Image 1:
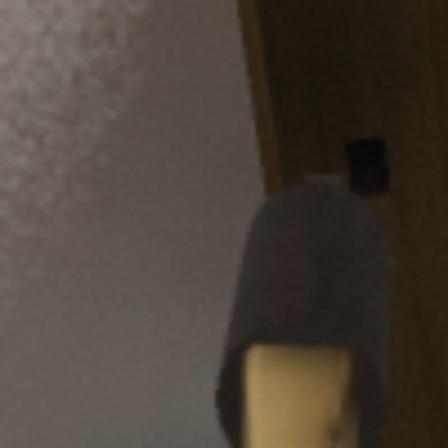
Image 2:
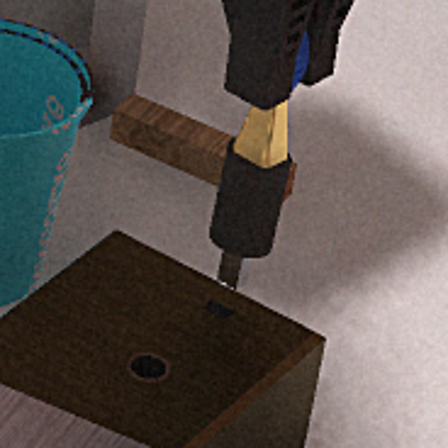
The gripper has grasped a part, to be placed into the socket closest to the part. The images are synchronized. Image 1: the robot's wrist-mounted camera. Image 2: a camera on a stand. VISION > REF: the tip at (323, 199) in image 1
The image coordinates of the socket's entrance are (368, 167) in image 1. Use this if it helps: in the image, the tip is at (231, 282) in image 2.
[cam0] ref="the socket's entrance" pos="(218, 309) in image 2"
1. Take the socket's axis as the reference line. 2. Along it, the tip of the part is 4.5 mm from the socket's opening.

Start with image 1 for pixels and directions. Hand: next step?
Swing the part's rear end 6° to the right, pivoting on its tip. Turn it 7° anticlockwise, as seen from its rear end. Move the part 4.2 mm to the right. Then guide it straight in.
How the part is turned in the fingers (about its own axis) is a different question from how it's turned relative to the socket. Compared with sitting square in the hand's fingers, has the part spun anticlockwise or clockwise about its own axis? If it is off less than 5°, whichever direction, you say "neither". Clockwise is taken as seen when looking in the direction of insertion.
neither
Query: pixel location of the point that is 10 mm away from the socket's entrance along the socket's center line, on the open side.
(376, 218)
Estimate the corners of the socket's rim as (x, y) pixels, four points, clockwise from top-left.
(344, 141), (385, 135), (391, 192), (351, 197)
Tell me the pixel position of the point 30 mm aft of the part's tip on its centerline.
(301, 397)
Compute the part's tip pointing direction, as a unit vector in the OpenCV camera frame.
[0.08, -0.41, 0.91]
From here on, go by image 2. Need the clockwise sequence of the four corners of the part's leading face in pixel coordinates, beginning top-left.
(216, 278), (226, 273), (245, 285), (235, 290)
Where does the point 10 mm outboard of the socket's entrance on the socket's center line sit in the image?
(224, 270)
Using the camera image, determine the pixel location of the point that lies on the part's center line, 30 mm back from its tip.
(258, 156)
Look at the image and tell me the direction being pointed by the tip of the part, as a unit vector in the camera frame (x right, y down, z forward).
[-0.10, 0.84, 0.53]
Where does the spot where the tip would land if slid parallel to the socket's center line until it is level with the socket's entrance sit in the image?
(228, 299)
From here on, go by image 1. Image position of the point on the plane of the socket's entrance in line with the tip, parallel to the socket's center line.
(321, 177)
